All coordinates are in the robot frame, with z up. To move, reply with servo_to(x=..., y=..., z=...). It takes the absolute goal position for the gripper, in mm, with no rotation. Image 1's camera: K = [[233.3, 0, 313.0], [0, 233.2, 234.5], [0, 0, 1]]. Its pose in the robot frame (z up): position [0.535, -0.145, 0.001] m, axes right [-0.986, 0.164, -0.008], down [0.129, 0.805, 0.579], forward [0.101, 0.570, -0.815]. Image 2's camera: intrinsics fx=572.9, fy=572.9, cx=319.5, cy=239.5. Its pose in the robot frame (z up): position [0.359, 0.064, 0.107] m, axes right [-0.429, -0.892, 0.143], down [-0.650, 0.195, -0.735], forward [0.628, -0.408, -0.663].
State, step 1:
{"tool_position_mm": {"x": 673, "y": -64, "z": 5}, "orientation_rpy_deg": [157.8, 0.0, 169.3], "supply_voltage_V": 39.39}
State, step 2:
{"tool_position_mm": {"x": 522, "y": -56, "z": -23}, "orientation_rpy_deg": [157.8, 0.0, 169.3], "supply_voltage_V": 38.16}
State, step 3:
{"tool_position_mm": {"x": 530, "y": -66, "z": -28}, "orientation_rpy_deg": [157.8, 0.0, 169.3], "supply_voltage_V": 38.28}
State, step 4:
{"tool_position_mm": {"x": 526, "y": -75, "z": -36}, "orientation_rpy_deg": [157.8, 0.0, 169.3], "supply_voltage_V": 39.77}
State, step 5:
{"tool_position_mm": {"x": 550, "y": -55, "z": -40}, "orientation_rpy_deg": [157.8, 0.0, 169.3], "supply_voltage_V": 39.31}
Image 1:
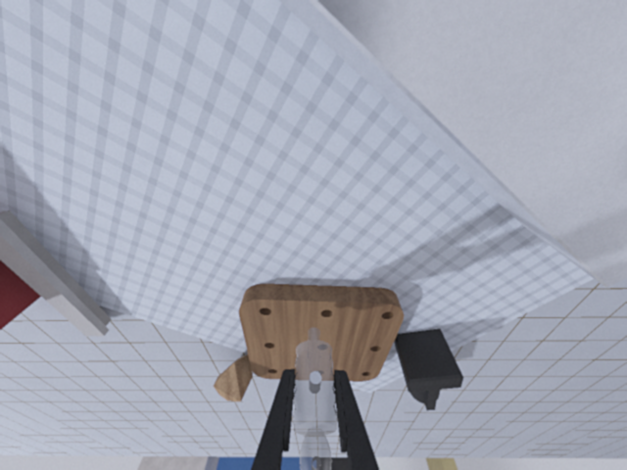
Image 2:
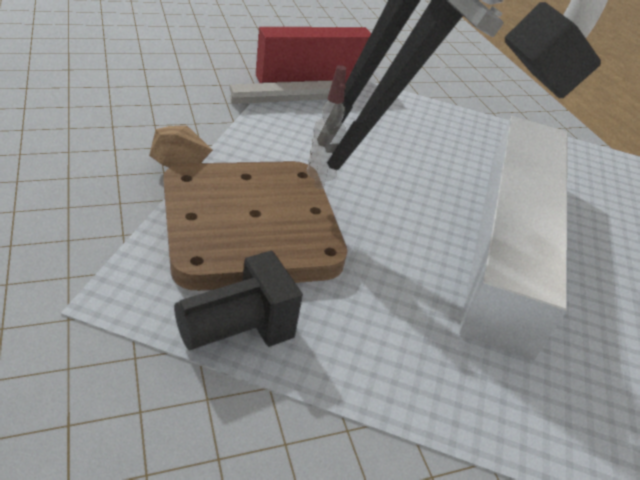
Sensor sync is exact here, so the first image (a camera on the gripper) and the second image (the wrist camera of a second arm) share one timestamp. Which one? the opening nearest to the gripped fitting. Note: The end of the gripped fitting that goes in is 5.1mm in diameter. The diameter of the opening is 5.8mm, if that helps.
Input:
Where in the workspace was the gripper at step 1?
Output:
{"x": 673, "y": -64, "z": 5}
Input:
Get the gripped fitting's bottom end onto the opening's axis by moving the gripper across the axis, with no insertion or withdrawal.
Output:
servo_to(x=544, y=-52, z=-40)
